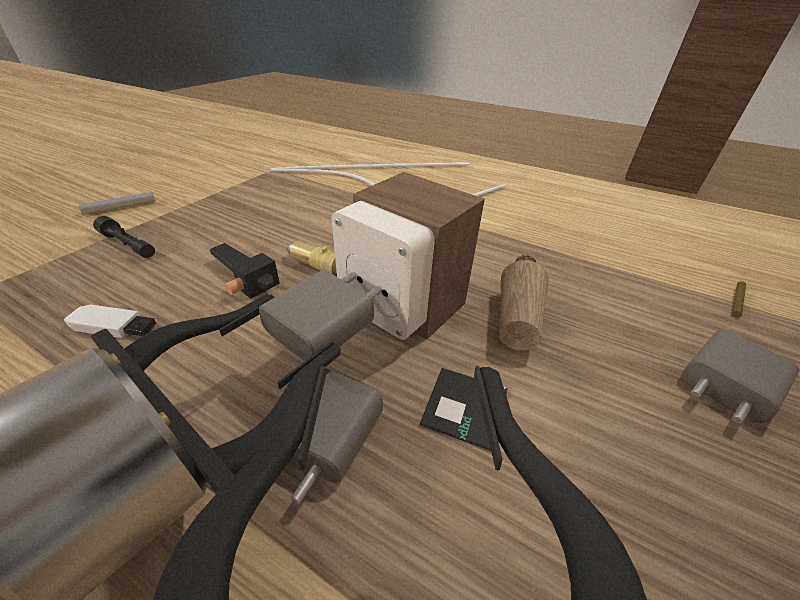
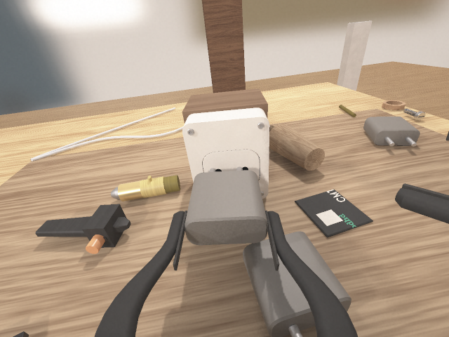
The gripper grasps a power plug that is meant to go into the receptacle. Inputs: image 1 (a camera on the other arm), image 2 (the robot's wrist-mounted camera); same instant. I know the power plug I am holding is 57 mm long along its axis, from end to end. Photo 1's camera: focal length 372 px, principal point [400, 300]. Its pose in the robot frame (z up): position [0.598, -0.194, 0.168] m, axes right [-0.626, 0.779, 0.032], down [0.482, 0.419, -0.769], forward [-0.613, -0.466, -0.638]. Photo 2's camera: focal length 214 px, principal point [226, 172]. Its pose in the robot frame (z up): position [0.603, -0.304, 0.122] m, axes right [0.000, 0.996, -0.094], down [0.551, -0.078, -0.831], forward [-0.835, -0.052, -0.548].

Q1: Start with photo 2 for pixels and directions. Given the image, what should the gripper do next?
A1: Roll the power plug 2° counterclockwise, as seen from its rear end. Move the power plug 4.0 mm right and 1.1 mm away from the camera. Then guide it straight in.
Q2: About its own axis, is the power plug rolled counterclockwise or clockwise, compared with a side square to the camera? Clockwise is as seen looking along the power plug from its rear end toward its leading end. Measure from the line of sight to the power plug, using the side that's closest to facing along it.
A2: counterclockwise
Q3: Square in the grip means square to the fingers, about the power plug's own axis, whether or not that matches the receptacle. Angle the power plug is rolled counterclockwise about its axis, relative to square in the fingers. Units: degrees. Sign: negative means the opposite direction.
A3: +3
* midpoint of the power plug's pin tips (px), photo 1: [366, 281]
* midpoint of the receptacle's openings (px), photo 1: [372, 286]
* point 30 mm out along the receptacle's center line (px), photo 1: [332, 313]
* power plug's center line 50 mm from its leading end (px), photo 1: [296, 328]
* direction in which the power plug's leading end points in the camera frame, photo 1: [0.62, -0.49, 0.61]
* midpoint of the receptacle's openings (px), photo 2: [231, 170]
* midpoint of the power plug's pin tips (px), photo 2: [226, 169]
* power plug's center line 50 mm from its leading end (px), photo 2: [226, 222]
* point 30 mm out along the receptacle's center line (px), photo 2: [232, 198]
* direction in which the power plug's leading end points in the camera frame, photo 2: [0.00, -0.55, 0.83]
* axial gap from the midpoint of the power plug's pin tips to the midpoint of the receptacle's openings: 0.2 mm
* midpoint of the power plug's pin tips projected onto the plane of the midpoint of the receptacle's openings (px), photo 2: [226, 169]
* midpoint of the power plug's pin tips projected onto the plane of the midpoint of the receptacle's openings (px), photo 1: [366, 281]
